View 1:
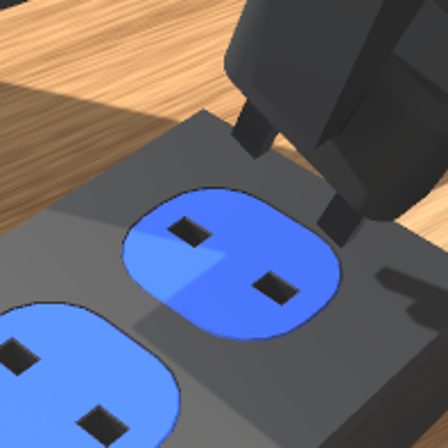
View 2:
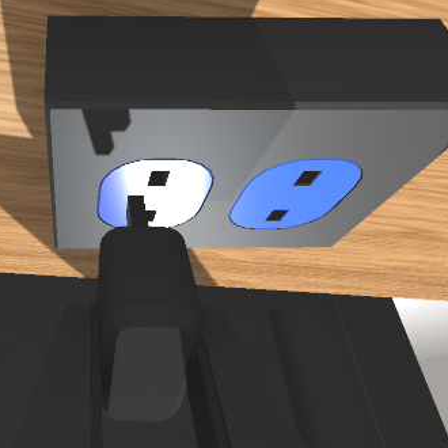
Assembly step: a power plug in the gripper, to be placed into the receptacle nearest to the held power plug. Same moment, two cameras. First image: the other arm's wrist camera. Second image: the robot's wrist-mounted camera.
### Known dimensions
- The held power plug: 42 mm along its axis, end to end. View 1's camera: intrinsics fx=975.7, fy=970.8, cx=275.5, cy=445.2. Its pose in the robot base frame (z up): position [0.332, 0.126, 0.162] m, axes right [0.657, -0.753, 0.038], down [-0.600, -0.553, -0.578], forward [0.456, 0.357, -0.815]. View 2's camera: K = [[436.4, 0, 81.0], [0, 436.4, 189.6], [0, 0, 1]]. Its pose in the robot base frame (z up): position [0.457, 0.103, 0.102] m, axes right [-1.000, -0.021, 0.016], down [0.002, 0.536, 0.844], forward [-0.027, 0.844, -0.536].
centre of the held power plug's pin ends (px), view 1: (291, 188)
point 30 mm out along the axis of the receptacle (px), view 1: (232, 125)
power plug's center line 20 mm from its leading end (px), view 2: (137, 291)
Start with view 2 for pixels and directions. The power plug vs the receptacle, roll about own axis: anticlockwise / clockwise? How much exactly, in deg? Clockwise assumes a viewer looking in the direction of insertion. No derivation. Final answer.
0°
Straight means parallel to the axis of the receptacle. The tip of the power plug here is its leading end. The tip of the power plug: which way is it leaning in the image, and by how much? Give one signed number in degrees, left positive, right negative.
2°
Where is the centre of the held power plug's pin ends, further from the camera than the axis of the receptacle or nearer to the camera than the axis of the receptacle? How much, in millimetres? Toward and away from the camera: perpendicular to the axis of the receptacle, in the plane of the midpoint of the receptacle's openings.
7.9 mm nearer
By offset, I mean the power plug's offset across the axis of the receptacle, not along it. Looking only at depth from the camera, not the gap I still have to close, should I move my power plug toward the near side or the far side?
Toward the far side.
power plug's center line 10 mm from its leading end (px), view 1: (312, 152)
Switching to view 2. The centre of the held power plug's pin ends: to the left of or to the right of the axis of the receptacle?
left
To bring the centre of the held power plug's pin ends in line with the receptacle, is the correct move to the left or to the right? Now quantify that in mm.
7.3 mm right
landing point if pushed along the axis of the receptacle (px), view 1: (287, 252)
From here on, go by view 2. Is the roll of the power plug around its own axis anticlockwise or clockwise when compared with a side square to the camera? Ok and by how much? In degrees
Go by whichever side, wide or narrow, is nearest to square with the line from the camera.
10° clockwise
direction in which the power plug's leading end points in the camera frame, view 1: [-0.33, 0.36, 0.87]
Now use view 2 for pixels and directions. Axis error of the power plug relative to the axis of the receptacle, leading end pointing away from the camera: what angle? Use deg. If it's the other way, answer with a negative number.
21
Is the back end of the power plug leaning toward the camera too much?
Yes
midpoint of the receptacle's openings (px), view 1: (231, 259)
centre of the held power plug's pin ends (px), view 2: (130, 235)
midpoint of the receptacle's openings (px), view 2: (152, 198)
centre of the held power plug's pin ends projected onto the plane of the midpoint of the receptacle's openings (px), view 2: (126, 187)
